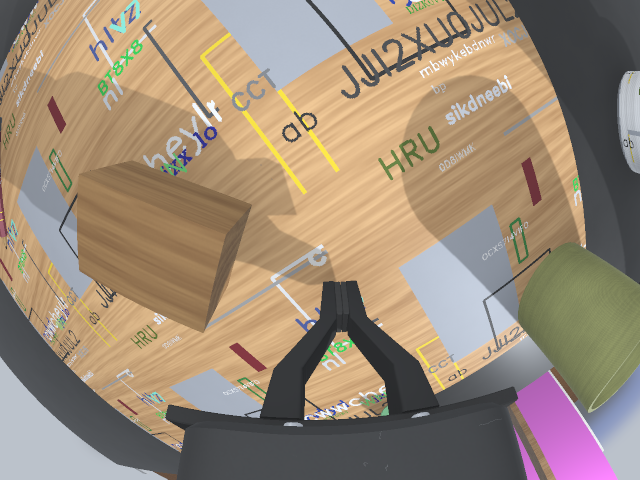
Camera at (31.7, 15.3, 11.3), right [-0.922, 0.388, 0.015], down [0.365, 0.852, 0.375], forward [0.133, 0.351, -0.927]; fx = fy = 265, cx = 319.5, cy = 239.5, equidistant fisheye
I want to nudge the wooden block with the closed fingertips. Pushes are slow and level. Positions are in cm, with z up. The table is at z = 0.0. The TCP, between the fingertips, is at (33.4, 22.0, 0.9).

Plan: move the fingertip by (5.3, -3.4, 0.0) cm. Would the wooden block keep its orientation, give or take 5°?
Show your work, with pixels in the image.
The push goes from (339, 291) to (208, 270).
In the image, it goes mostly left.
The center of mass is at (158, 238). Projected to the push's height, it's at (168, 230).
The push's line passes below the center of mass.
Pushing left, below the center of mass, turns it clockwise.
Answer: No
